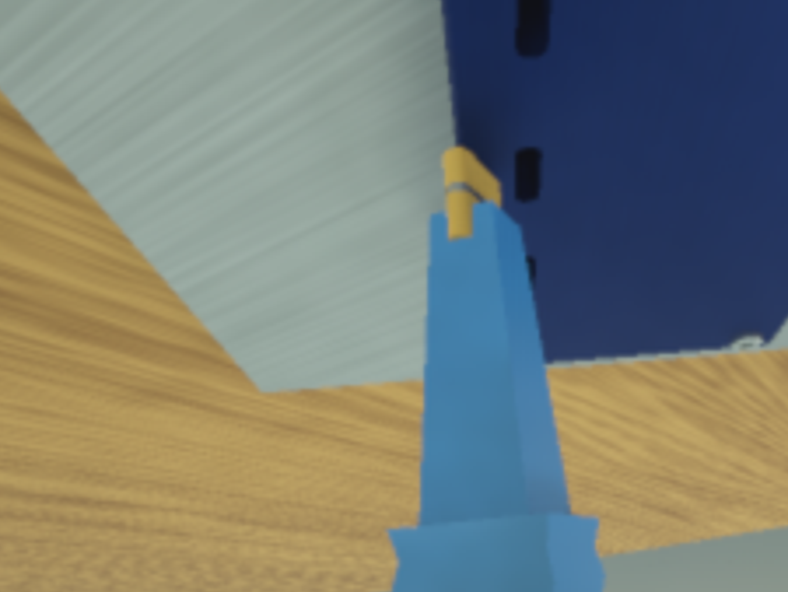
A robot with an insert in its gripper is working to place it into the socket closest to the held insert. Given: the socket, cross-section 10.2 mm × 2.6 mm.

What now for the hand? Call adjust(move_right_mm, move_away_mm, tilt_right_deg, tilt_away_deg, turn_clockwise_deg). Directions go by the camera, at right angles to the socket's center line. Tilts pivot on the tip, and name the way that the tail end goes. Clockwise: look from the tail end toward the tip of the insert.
adjust(5.3, 4.0, 1, -6, 22)

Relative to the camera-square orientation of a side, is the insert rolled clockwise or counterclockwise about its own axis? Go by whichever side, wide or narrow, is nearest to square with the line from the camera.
Counterclockwise
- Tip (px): [472, 168]
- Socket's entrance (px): [527, 176]
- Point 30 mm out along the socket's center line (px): [559, 472]
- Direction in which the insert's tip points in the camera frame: [-0.08, -0.98, 0.16]
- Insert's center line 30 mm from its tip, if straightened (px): [499, 479]
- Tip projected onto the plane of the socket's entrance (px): [471, 159]
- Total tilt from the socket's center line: 6°
